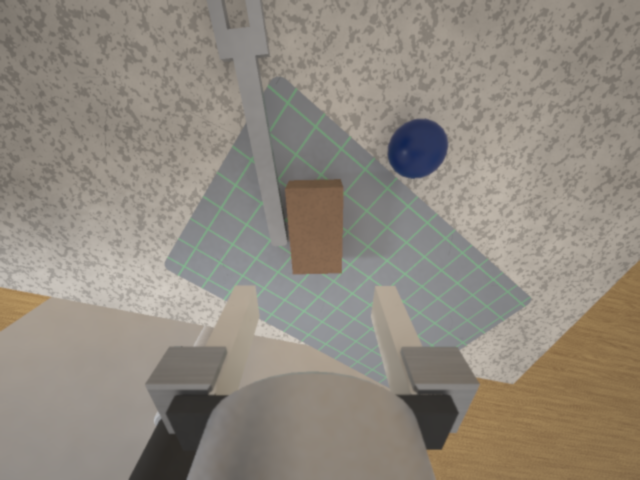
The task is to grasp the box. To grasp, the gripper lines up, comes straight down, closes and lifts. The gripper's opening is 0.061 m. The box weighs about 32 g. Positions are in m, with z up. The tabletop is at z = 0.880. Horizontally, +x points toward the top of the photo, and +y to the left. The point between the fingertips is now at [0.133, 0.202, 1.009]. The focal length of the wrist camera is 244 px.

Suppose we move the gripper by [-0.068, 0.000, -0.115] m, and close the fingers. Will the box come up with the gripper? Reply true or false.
false

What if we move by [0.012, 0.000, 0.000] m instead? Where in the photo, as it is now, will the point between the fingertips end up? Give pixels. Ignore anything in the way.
[315, 282]

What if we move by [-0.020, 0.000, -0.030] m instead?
[316, 294]

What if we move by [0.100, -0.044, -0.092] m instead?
[380, 95]

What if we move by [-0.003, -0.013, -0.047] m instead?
[334, 259]

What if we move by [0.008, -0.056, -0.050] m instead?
[396, 243]

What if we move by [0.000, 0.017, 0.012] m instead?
[280, 318]

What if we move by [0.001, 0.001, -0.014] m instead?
[314, 284]

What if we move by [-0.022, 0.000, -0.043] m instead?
[316, 284]
